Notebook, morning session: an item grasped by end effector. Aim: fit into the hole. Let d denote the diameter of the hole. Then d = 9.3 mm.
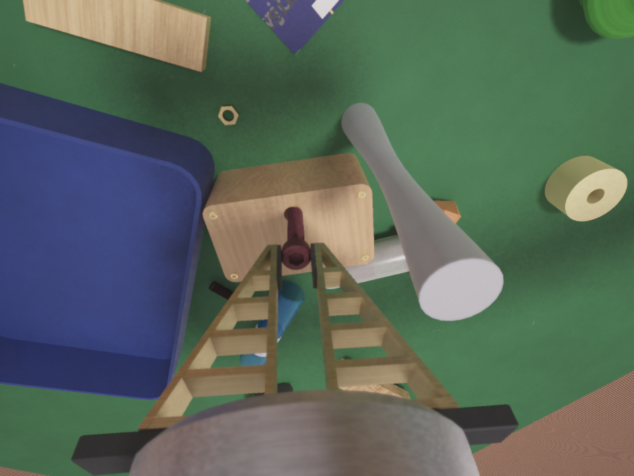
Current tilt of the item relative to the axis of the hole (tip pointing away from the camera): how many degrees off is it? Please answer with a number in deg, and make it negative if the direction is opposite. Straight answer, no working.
4
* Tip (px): (295, 213)
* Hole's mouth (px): (292, 214)
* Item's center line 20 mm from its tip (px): (295, 232)
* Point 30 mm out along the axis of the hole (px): (293, 248)
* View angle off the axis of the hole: 31°
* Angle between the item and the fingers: 12°
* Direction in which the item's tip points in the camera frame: [-0.06, -0.51, 0.86]
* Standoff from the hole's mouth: 1.6 mm
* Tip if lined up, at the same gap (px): (292, 215)
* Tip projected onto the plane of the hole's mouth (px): (295, 211)
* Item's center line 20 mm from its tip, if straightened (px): (296, 234)
